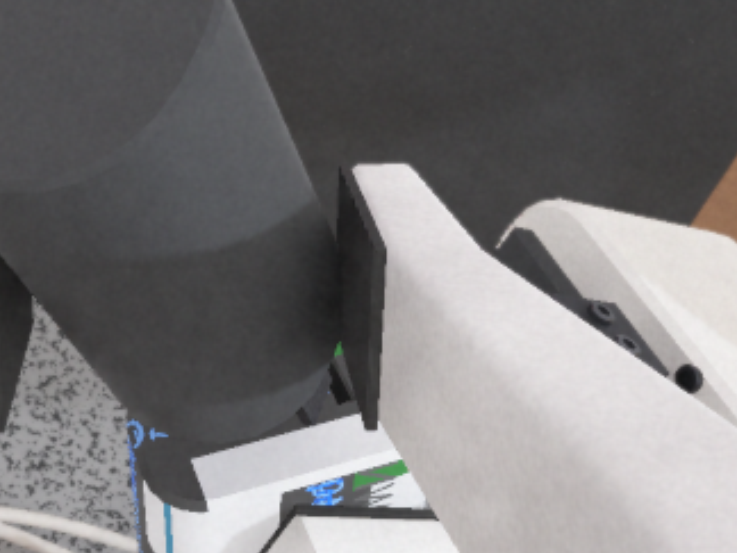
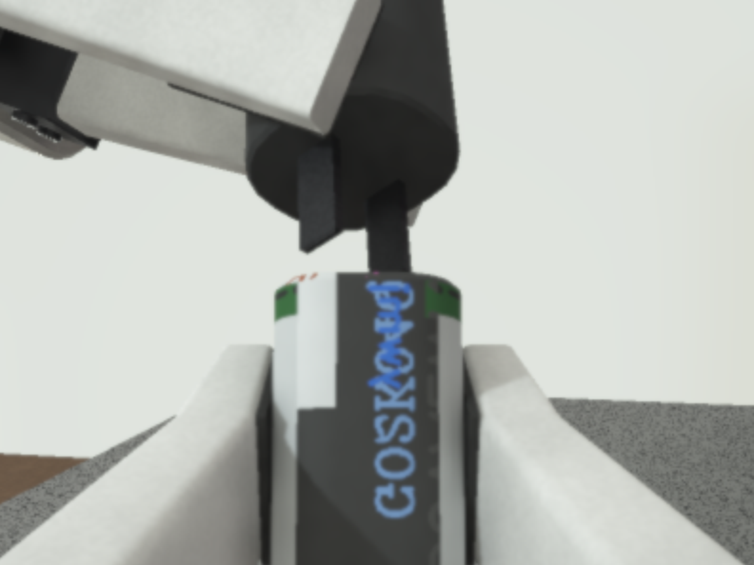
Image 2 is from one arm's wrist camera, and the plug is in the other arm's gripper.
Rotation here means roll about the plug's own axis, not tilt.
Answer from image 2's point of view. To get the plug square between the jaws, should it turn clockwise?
Yes

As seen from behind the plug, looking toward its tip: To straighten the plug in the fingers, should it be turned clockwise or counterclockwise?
Counterclockwise

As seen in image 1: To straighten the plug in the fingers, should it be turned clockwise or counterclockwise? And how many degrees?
Counterclockwise, 24 deg
